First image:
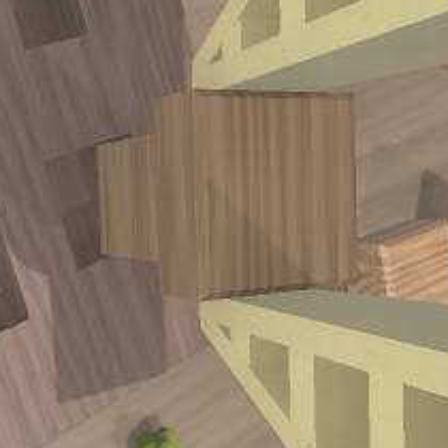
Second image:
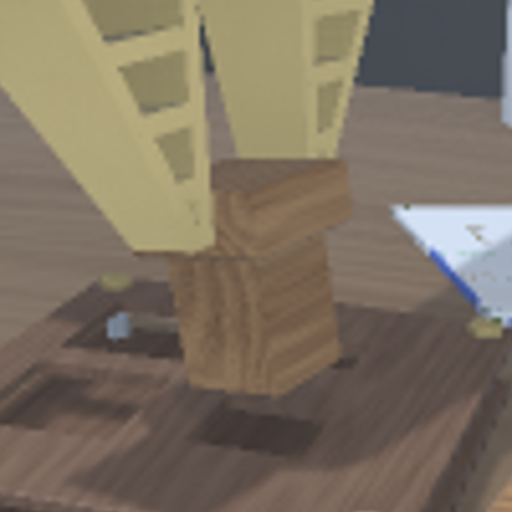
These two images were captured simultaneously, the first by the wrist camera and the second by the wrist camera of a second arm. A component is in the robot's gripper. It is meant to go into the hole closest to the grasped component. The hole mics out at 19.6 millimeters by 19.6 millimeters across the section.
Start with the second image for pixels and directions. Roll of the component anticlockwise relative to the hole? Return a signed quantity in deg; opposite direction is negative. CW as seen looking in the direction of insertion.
-16
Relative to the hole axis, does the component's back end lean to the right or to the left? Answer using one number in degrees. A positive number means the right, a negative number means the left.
-9
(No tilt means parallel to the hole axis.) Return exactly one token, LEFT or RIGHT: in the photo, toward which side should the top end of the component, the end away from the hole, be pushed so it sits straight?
RIGHT
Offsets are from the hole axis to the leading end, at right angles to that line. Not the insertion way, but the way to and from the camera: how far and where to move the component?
1.1 mm farther from the camera
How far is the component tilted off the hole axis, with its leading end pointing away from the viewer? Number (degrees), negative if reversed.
-3
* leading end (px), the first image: (145, 198)
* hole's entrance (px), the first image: (105, 199)
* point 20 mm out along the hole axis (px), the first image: (182, 189)
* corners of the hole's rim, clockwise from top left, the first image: (43, 161), (130, 131), (160, 232), (78, 270)
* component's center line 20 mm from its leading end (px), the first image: (220, 194)
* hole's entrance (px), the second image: (262, 425)
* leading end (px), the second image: (265, 371)
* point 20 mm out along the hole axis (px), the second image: (263, 310)
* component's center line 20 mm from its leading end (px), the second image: (247, 252)
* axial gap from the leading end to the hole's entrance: 10.0 mm
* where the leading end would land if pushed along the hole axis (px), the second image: (265, 428)
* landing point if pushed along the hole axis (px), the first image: (110, 202)
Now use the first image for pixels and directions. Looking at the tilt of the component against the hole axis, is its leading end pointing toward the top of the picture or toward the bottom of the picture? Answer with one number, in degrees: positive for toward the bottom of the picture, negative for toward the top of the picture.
-2
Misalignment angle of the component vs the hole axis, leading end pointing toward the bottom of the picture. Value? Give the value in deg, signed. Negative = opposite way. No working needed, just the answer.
-2
